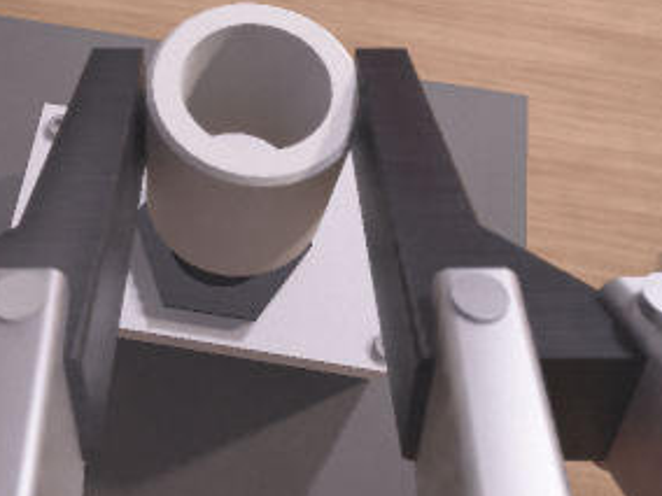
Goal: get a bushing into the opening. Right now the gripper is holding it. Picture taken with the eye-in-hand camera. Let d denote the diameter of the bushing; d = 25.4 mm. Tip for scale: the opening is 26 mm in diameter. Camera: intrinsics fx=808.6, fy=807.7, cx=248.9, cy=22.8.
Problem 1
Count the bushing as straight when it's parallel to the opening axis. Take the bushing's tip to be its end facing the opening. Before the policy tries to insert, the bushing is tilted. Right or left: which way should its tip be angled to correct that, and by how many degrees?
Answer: Right, 5 degrees
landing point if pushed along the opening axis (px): (232, 268)
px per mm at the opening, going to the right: 4.2
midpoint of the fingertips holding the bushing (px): (249, 93)
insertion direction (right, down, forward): [-0.03, 0.42, 0.91]
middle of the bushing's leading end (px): (236, 188)
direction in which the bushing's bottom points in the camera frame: [-0.10, 0.62, 0.78]

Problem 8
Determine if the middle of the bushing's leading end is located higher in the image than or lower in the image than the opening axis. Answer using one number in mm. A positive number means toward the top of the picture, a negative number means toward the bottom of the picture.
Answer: -8.9

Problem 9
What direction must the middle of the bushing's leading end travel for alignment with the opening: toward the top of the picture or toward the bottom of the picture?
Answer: up
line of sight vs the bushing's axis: 27 degrees

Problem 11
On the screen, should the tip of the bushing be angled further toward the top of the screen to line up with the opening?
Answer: Yes

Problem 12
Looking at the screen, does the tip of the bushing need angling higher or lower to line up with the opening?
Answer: Higher
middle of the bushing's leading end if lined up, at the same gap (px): (219, 127)
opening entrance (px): (222, 229)
